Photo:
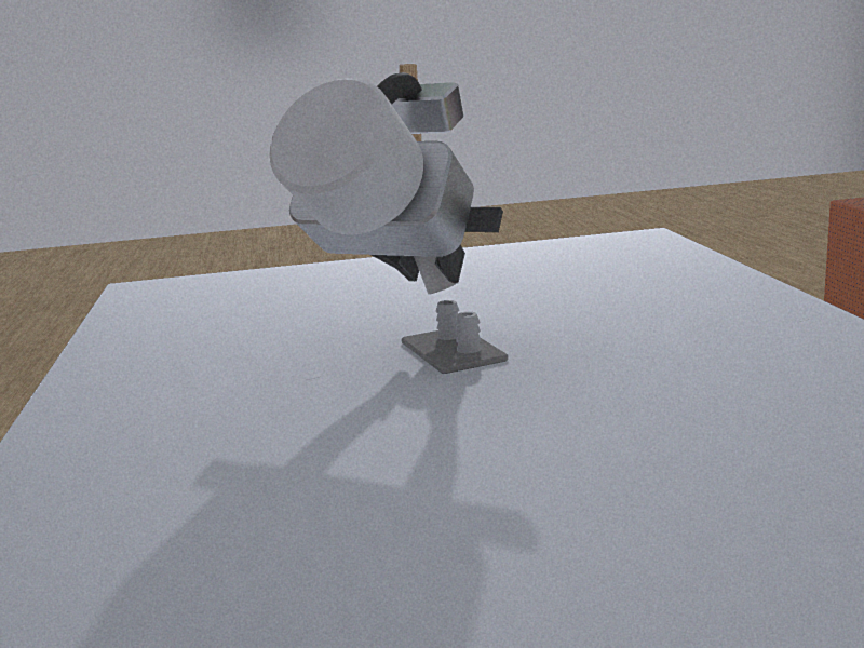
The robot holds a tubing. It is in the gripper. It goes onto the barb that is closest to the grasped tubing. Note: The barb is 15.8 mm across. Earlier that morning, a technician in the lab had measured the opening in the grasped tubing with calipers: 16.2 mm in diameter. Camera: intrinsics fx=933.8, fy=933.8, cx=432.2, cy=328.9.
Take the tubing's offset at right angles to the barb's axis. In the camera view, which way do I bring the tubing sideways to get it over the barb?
To the right

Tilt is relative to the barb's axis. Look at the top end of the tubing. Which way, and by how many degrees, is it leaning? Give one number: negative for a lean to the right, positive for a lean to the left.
+16.6°

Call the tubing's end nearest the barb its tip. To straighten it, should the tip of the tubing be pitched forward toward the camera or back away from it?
The tip should be pitched back away from the camera.
